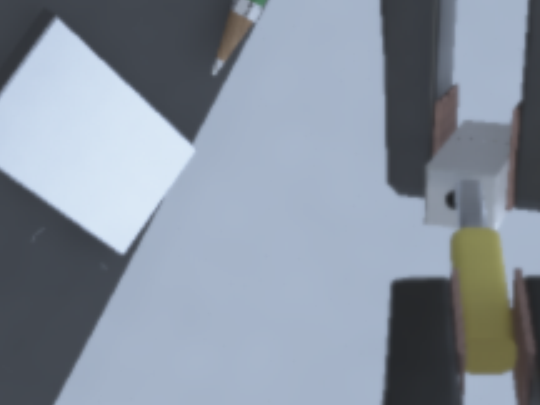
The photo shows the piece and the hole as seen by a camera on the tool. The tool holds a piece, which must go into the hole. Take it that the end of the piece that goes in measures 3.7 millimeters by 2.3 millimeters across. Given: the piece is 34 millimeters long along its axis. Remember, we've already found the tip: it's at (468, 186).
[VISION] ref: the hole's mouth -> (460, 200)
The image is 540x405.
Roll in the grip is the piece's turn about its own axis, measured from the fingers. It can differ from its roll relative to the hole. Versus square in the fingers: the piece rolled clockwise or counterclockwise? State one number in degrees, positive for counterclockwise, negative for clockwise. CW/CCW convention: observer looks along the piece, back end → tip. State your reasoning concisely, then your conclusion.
Across its tip, its midline runs from (454, 186) to (482, 186)
Square in the fingers, that would run from (454, 186) to (482, 186)
So it's rolled about 0°
Answer: 0
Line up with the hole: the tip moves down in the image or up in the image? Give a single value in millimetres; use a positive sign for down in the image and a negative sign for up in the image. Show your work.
Tip at (468, 186), hole at (460, 200)
Gap along the axis ≈ 1.4 mm
Pushed straight in, it lands at (470, 183)
Its miss has a component of 18.5 px up in the image
Scale that way ≈ 7.24 px/mm
Offset = 18.5 / 7.24 = 2.6 mm
Answer: 2.6
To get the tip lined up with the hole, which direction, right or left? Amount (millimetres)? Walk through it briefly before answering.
Tip at (468, 186), hole at (460, 200)
Gap along the axis ≈ 1.4 mm
Pushed straight in, it lands at (470, 183)
Its miss has a component of 9.8 px right
Scale that way ≈ 7.49 px/mm
Offset = 9.8 / 7.49 = 1.3 mm
Answer: Left, 1.3 mm
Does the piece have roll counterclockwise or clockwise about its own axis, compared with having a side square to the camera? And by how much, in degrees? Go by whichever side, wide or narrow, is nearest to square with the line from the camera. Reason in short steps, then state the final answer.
Across its tip, its midline runs from (454, 186) to (482, 186)
Square to the camera, that would run from (454, 188) to (482, 184)
So it's rolled about 8° clockwise
Answer: Clockwise, 8°
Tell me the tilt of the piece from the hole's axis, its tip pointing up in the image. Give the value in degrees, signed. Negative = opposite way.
14
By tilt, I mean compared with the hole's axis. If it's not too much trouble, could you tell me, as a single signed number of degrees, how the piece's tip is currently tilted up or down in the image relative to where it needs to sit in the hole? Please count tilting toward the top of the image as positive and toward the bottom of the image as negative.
+14°
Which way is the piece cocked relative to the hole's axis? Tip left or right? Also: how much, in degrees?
Left, 16°
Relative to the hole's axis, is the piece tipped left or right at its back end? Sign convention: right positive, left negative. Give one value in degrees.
16
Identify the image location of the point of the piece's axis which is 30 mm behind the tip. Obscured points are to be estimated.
(485, 333)
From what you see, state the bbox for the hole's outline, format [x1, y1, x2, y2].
[444, 190, 475, 211]
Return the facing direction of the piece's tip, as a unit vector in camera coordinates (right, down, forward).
[0.00, -0.62, 0.79]
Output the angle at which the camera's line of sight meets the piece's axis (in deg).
33°
